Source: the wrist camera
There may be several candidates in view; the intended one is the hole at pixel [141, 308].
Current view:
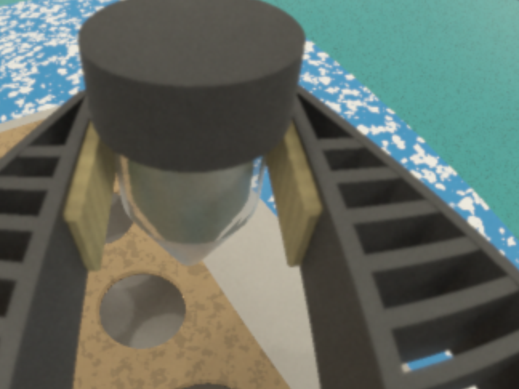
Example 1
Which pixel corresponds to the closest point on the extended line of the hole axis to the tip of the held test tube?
[124, 245]
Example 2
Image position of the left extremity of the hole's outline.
[98, 312]
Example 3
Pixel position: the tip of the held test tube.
[189, 253]
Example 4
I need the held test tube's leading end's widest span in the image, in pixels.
28 px
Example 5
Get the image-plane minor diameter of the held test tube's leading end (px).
23 px
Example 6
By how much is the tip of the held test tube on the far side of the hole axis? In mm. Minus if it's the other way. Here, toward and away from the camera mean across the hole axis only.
-4.6
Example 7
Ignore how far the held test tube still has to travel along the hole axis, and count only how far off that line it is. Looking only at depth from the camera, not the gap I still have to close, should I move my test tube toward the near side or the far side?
Toward the far side.
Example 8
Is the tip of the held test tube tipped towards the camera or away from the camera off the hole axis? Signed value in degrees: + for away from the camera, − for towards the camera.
1
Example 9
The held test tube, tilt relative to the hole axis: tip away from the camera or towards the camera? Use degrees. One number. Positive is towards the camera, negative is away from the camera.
-1
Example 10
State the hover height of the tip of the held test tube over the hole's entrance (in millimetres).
31.7 mm
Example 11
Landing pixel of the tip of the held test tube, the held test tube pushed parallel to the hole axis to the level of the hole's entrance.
[191, 315]
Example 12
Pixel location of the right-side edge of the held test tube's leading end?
[203, 251]
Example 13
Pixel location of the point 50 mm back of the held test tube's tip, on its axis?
[191, 25]
